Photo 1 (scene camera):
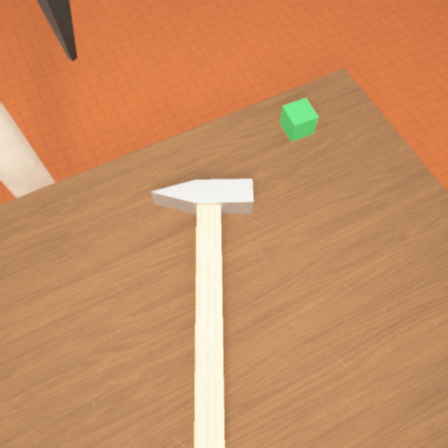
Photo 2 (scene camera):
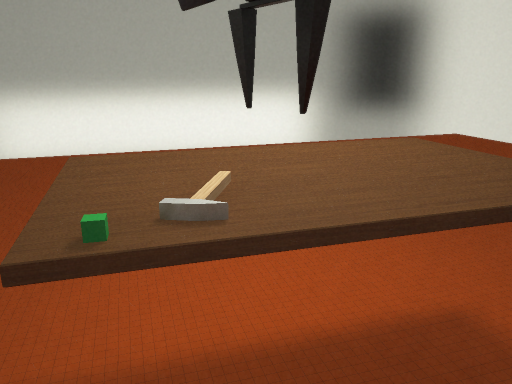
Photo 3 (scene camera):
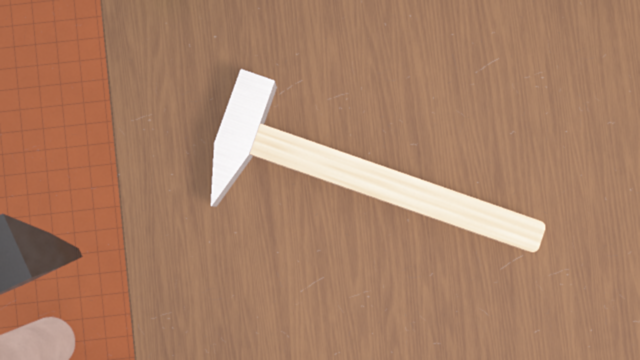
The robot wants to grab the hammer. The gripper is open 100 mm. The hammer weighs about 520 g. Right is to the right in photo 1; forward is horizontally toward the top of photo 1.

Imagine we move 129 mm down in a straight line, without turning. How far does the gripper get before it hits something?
All the way
